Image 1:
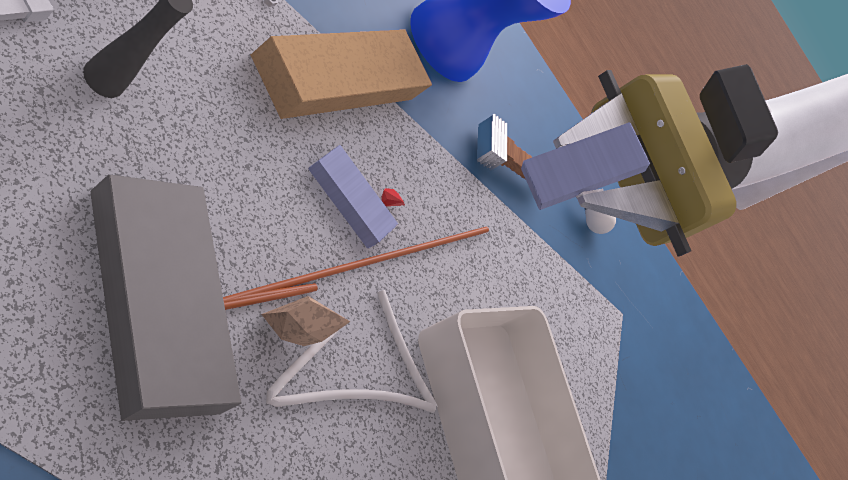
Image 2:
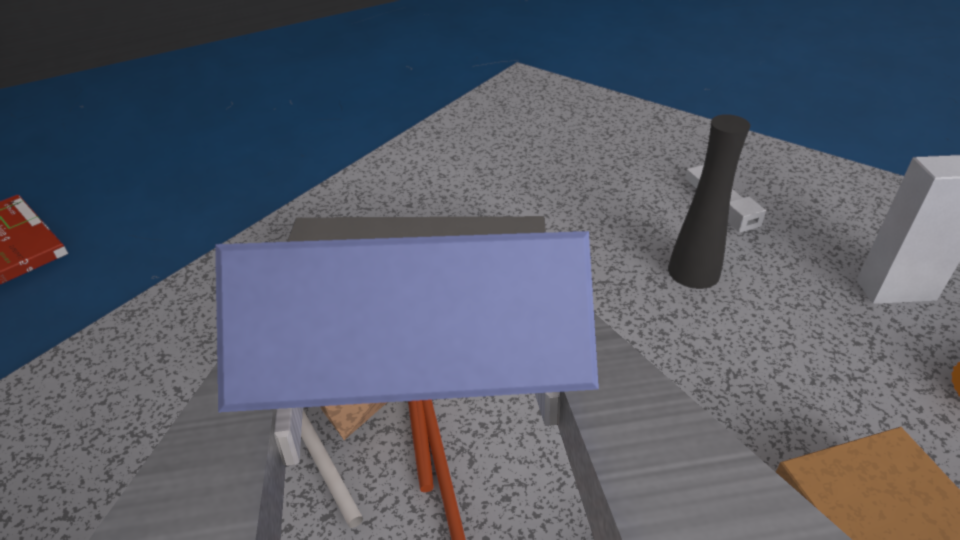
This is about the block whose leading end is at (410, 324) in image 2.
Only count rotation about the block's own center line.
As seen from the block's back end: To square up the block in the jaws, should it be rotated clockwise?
No
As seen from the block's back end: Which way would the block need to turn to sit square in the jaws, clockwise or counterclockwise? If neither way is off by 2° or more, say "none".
Counterclockwise
